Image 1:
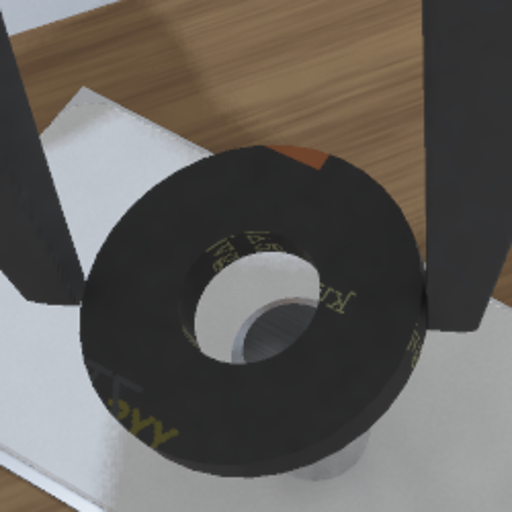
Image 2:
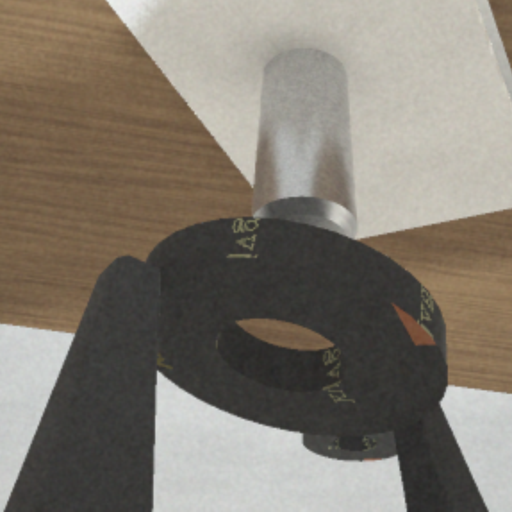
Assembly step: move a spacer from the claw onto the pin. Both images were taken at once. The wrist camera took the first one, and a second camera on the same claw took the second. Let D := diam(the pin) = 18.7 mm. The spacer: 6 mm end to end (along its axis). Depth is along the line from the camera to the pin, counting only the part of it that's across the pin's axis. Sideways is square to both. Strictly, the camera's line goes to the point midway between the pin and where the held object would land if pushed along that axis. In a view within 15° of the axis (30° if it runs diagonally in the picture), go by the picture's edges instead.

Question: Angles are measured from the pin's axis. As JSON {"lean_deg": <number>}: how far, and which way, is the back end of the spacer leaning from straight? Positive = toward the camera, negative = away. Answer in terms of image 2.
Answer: {"lean_deg": 4.1}
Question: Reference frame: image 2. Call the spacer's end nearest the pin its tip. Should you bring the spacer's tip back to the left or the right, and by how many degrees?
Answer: The left, 7.9°
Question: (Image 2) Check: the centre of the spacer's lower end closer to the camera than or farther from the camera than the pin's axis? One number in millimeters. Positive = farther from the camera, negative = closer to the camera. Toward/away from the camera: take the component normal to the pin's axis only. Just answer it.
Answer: -1
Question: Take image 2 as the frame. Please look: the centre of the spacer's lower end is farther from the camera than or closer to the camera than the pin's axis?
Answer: closer
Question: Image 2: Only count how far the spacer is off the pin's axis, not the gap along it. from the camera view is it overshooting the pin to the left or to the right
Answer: to the left
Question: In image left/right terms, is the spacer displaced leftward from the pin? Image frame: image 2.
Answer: Yes
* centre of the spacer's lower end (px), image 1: (262, 314)
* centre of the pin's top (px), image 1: (292, 347)
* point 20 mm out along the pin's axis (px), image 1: (273, 287)
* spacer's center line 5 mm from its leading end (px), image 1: (251, 299)
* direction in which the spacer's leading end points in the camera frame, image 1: [0.11, 0.38, 0.92]
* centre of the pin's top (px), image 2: (303, 238)
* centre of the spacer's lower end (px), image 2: (287, 315)
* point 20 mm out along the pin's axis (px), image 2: (303, 366)
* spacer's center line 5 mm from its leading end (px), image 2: (282, 348)
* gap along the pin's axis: 13 mm
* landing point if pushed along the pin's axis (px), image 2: (289, 235)
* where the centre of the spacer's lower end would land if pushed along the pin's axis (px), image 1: (275, 352)
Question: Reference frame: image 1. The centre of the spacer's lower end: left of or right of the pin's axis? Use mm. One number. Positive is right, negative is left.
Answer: -3
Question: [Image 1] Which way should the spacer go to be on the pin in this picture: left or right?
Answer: right
